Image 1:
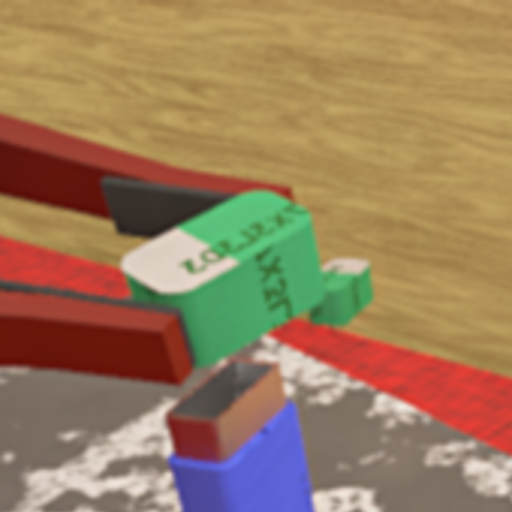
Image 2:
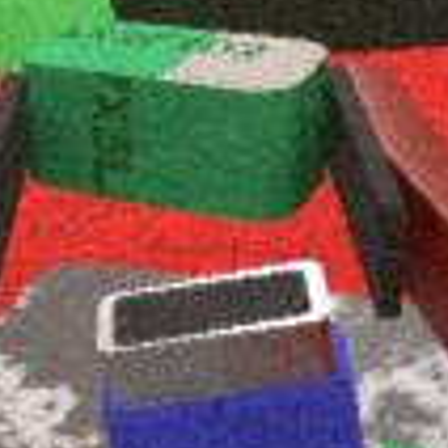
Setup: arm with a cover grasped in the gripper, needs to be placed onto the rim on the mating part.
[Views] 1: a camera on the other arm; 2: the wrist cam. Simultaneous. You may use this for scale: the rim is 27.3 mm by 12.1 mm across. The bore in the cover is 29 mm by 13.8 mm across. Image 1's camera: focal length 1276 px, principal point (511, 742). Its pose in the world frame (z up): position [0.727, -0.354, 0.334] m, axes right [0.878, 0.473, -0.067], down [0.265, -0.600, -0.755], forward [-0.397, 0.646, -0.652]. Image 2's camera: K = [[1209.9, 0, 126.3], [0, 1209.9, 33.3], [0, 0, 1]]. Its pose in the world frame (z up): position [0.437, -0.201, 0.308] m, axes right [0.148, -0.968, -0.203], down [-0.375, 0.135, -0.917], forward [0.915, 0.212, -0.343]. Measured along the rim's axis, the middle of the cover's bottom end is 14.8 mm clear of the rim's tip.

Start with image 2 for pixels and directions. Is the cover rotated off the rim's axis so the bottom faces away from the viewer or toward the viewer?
Toward
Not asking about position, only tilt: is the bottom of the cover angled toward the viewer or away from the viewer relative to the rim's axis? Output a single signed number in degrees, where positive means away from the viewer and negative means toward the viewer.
-3
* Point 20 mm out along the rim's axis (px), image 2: (178, 158)
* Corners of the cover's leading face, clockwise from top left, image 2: (14, 184), (87, 130), (336, 166), (286, 231)
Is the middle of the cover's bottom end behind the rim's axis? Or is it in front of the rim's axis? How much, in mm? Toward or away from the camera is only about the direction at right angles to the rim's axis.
Behind, 6.2 mm
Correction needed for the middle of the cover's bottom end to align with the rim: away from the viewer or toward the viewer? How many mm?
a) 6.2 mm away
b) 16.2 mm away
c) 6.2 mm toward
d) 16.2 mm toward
c
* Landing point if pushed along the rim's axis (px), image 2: (198, 279)
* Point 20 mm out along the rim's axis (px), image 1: (200, 289)
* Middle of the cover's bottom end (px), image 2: (176, 175)
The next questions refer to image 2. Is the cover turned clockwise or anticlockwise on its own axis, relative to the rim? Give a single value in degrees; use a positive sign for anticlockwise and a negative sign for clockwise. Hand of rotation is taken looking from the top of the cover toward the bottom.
-24
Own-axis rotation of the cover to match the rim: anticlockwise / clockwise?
Anticlockwise
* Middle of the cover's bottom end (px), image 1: (237, 316)
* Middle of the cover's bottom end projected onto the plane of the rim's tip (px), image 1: (253, 389)
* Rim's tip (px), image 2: (210, 305)
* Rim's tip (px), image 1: (223, 388)
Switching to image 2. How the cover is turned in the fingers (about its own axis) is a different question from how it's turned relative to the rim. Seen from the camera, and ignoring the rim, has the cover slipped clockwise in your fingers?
Yes
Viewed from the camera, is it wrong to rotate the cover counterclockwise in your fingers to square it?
No
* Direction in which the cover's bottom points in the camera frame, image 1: [0.06, 0.63, 0.78]
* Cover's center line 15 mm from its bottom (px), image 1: (218, 242)
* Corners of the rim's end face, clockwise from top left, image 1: (159, 416), (231, 356), (283, 362), (214, 423)
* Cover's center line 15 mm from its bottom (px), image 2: (173, 57)
